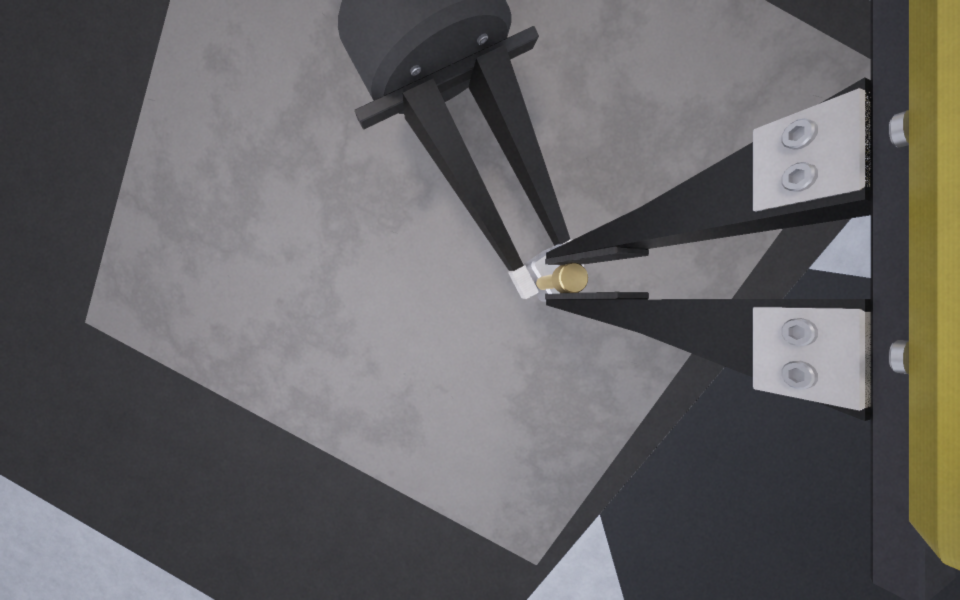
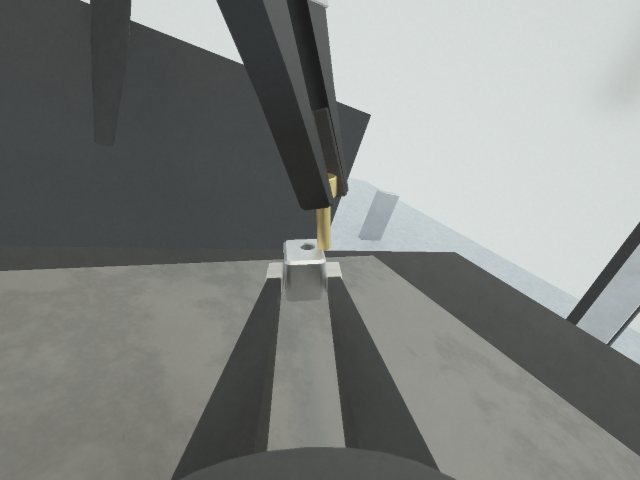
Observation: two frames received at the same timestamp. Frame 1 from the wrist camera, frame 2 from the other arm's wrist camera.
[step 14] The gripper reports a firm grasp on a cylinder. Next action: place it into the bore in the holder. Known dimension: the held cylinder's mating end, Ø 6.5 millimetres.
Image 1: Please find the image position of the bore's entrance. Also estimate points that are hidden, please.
(558, 280)
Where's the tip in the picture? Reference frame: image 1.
(542, 283)
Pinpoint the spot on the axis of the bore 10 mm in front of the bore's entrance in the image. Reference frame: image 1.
(566, 279)
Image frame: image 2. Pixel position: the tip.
(323, 247)
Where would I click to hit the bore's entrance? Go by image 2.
(307, 246)
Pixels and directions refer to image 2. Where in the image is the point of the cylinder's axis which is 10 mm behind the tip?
(323, 229)
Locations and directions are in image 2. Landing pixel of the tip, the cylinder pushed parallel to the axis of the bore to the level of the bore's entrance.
(323, 248)
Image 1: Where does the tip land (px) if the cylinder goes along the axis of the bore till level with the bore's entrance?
(542, 283)
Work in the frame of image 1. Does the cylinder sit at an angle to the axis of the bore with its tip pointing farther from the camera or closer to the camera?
Closer
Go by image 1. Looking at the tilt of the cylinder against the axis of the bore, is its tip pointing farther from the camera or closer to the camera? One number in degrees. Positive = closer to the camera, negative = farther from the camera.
+2
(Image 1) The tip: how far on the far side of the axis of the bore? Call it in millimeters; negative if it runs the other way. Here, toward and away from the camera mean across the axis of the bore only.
-8.5
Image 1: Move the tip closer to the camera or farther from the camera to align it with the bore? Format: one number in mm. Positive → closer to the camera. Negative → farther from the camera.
-8.5
